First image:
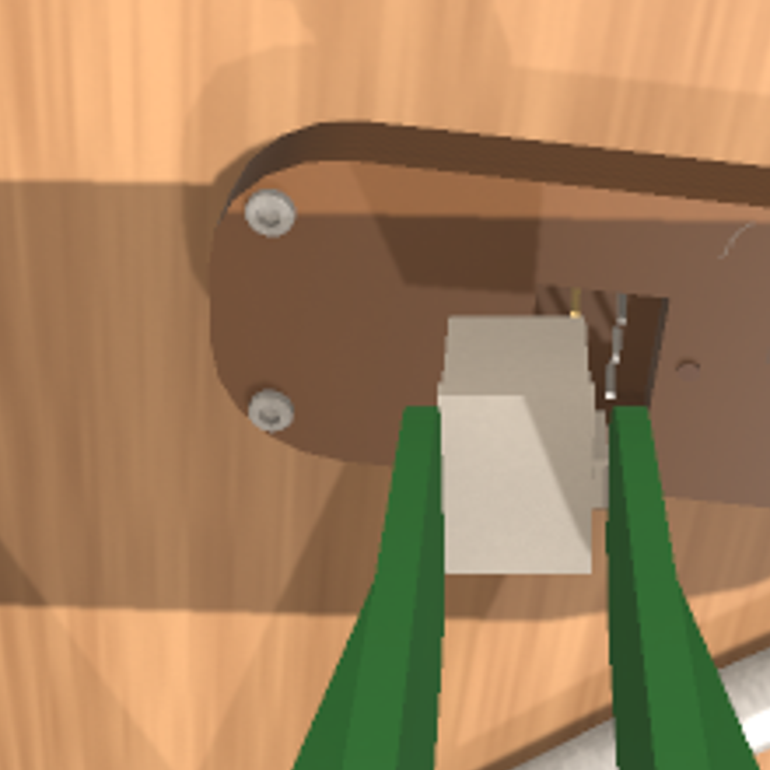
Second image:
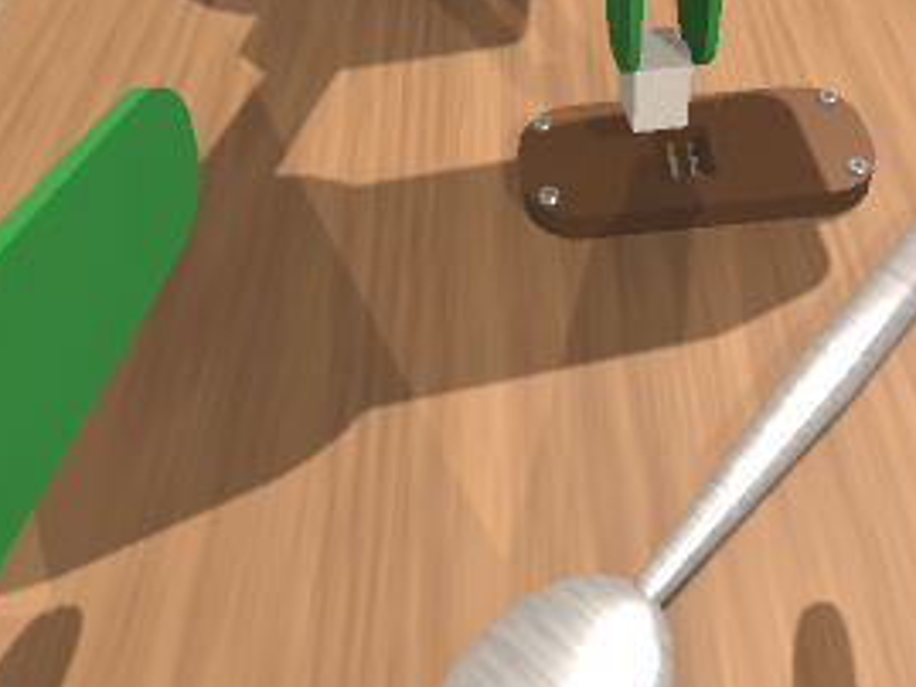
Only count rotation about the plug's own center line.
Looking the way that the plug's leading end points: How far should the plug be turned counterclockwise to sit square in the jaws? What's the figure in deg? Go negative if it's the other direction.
0.0
